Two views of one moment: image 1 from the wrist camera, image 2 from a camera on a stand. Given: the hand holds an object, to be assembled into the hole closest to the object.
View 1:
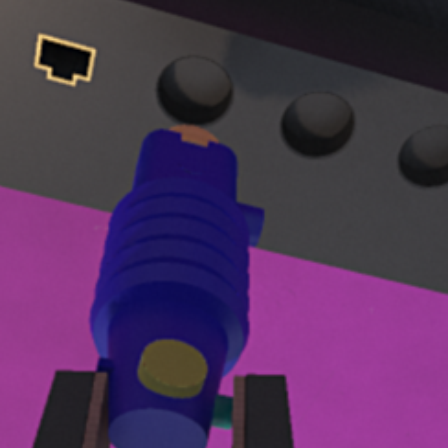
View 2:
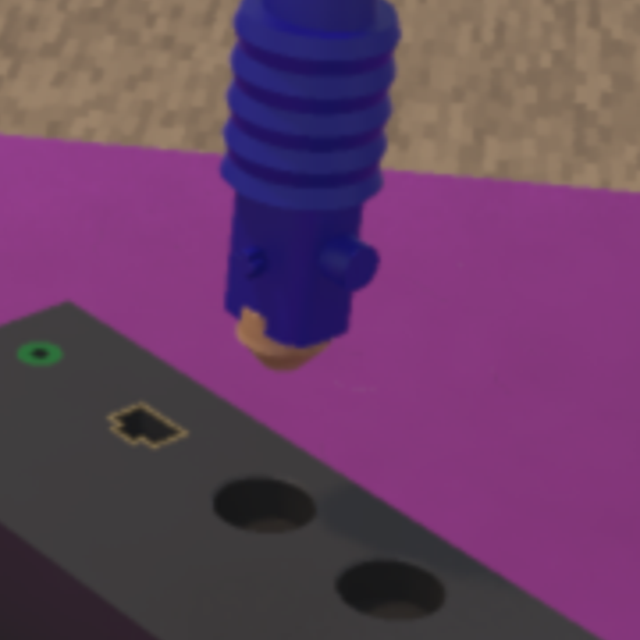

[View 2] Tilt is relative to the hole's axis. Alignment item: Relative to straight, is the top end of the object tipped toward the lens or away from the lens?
The top end is tipped 2° away from the lens.
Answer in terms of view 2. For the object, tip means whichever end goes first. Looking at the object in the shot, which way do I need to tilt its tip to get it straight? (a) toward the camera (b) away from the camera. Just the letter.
b
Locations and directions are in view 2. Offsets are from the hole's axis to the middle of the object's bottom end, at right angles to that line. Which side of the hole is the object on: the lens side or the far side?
the far side
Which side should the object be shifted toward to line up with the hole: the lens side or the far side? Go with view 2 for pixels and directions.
the lens side
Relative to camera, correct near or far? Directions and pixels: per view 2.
Near
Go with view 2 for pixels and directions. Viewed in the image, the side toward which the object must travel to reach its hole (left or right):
Left
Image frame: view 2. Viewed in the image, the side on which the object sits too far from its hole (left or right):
Right
